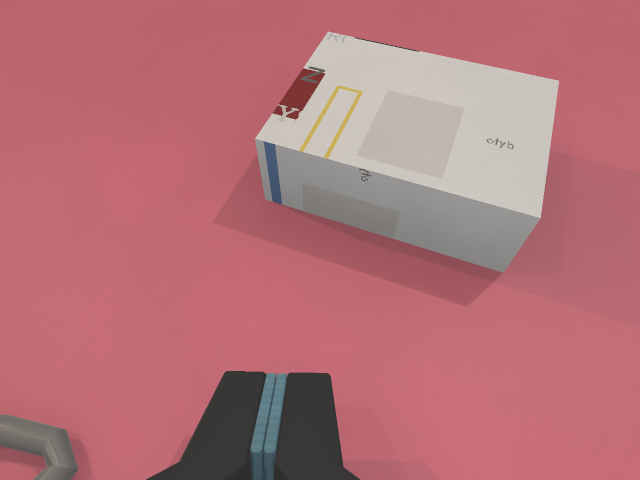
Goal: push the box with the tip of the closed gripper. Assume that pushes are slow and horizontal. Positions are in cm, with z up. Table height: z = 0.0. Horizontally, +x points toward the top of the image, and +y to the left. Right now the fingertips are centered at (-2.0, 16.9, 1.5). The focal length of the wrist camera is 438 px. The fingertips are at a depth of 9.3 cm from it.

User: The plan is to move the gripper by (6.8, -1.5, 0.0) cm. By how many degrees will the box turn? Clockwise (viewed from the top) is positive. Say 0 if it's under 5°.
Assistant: 10
